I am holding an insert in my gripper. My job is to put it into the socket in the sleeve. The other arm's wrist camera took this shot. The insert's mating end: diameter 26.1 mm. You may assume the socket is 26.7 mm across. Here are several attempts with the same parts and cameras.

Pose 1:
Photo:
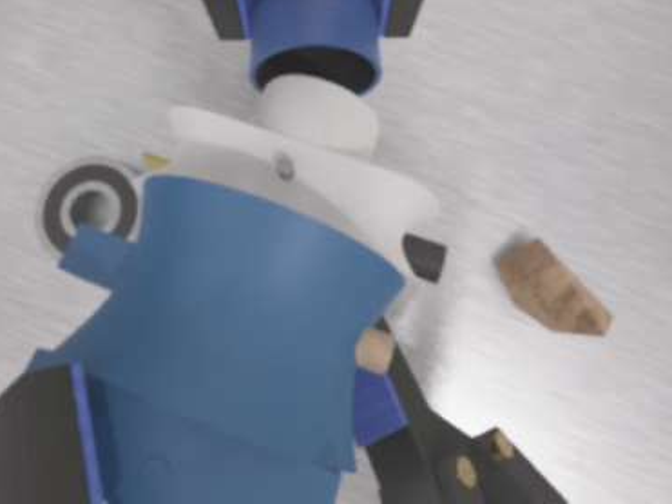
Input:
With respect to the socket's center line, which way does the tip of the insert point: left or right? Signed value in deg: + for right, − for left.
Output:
21
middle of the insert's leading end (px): (322,108)
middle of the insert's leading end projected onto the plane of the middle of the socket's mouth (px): (321,80)
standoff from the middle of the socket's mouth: 6.8 mm

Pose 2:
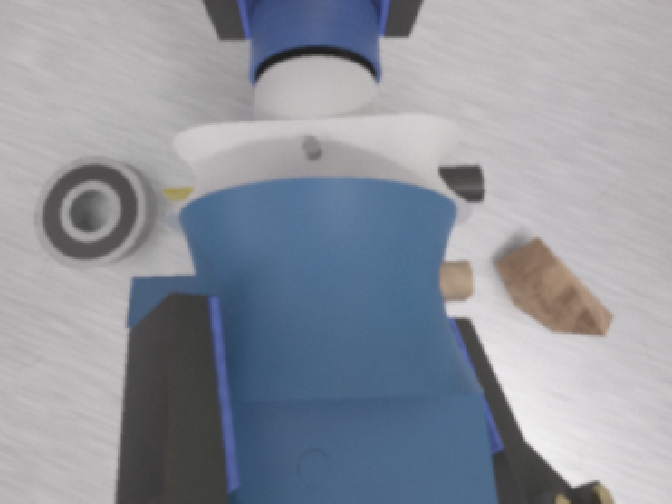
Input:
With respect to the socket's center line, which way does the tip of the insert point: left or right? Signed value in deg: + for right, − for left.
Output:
0
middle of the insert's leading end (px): (316,85)
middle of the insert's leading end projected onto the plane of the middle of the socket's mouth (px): (315,77)
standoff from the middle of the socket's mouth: 2.0 mm

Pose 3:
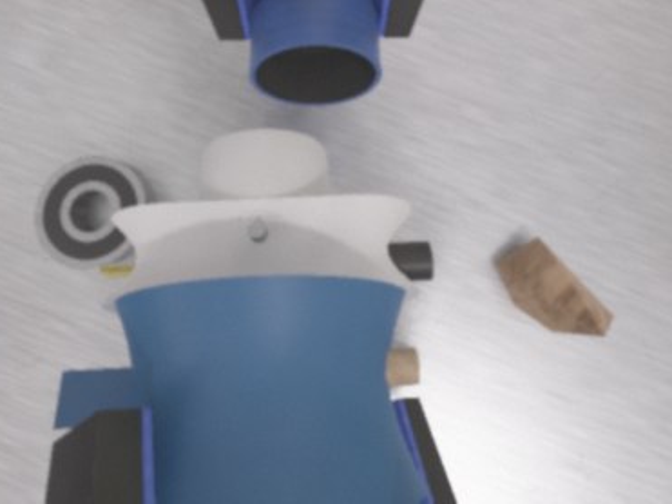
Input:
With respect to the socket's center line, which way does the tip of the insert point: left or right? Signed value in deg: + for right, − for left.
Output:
-1
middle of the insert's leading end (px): (265,152)
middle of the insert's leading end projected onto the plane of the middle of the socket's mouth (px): (267,87)
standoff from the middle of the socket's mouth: 15.7 mm

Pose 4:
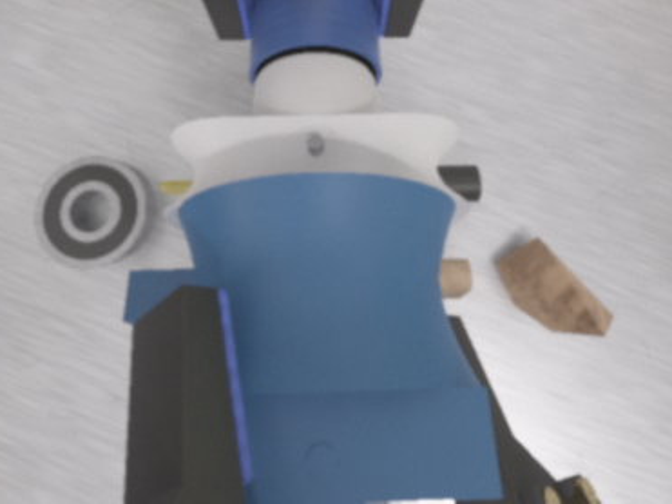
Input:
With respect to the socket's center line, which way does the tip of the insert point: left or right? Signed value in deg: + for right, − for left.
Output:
0
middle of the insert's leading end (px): (314,82)
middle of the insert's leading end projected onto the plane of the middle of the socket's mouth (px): (314,77)
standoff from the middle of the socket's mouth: 1.2 mm

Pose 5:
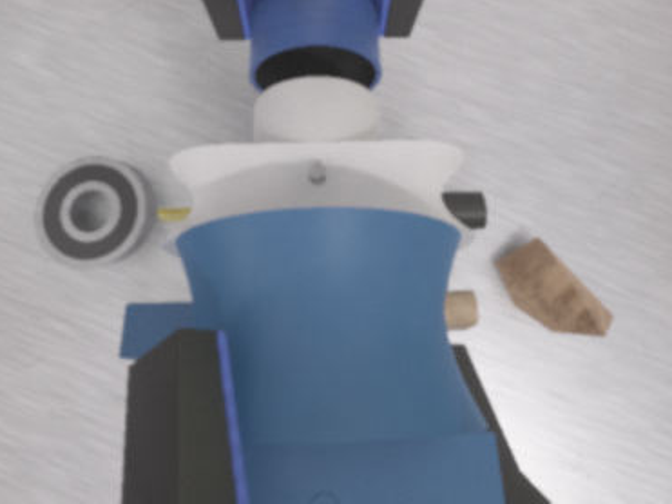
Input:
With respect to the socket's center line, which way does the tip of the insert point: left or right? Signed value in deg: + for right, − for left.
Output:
0
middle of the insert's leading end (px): (316,104)
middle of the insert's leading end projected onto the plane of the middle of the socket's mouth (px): (315,77)
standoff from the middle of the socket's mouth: 6.6 mm

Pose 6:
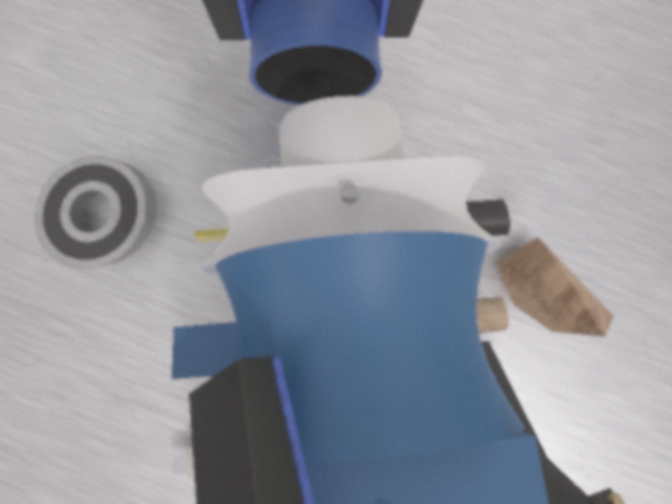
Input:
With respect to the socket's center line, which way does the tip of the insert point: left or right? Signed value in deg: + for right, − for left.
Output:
-3
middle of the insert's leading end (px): (338,120)
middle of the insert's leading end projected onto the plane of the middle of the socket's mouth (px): (337,87)
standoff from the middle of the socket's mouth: 8.1 mm

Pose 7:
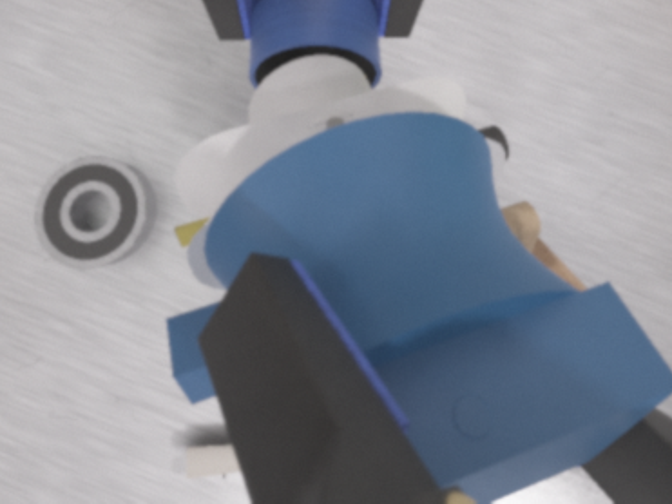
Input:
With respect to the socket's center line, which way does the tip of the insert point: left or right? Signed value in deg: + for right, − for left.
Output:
-16
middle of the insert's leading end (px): (307,100)
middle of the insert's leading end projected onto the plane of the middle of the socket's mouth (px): (307,73)
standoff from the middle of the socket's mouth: 6.3 mm

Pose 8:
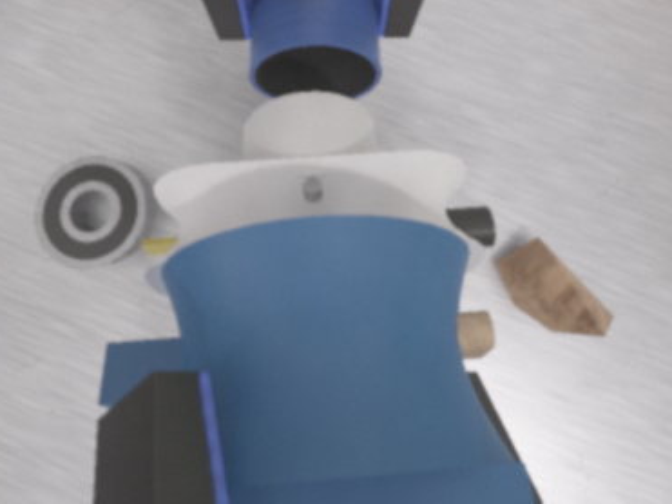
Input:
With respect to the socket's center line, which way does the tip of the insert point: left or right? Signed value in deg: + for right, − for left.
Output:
-2
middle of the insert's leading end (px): (308,125)
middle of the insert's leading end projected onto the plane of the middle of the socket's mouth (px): (307,71)
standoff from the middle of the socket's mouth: 12.6 mm
